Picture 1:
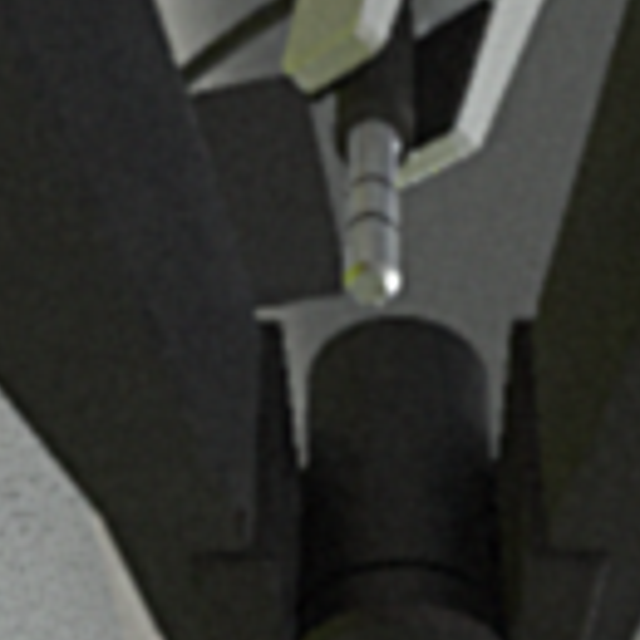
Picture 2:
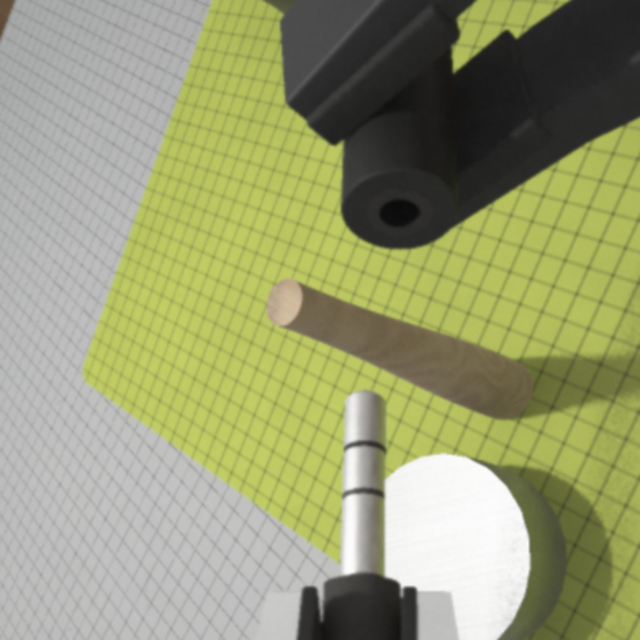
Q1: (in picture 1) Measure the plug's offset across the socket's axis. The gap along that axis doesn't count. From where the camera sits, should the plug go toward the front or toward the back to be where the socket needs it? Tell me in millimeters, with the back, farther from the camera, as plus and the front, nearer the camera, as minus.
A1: -9.8 mm

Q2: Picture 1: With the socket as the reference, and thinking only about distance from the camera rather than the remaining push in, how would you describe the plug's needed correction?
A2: Closer to the camera

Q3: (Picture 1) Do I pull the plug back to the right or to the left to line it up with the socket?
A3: right
